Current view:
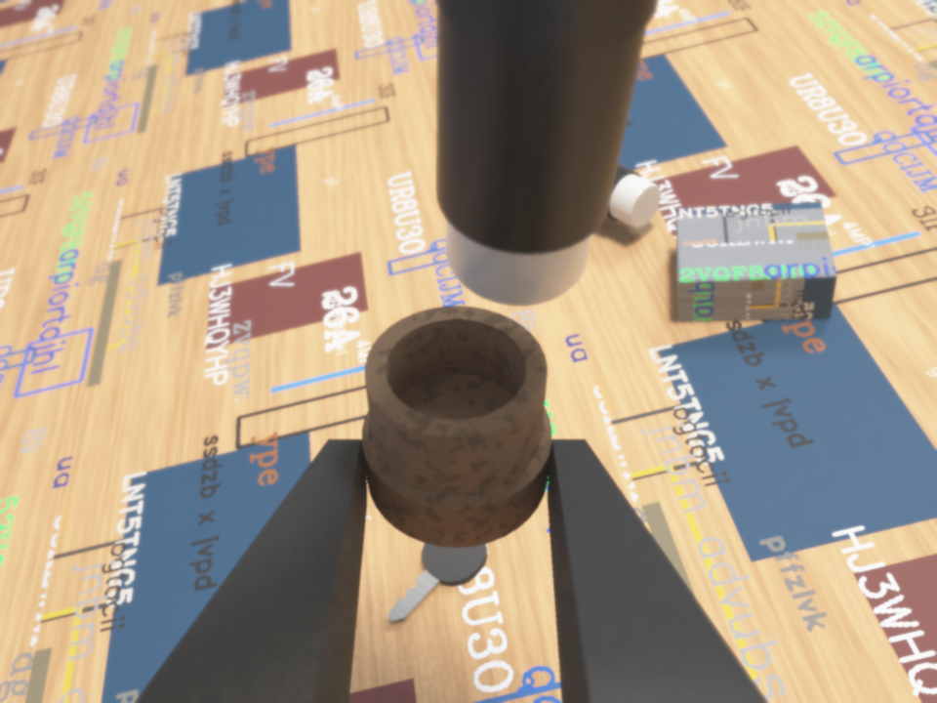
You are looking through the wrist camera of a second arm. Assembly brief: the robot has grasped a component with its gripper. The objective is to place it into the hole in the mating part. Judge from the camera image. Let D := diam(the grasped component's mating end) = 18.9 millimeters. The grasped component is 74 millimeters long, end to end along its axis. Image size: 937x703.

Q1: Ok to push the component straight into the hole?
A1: Not yet. Swing the component's rear end 2° left and 7° farther from the camera, pivoting on its tip. Shift the component 8 mm left and 9 mm closer to the camera. Then push it straight in.
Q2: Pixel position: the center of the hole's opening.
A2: (456, 366)
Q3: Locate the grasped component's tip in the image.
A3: (515, 255)
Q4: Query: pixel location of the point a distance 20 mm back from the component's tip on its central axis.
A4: (528, 135)
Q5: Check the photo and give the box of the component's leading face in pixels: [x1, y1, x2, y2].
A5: [449, 210, 582, 305]
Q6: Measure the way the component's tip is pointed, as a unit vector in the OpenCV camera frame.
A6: [-0.03, 0.62, 0.79]
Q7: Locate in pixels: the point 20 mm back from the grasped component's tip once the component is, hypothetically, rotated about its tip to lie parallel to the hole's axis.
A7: (522, 122)
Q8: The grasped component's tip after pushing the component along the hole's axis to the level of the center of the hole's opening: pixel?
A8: (512, 321)
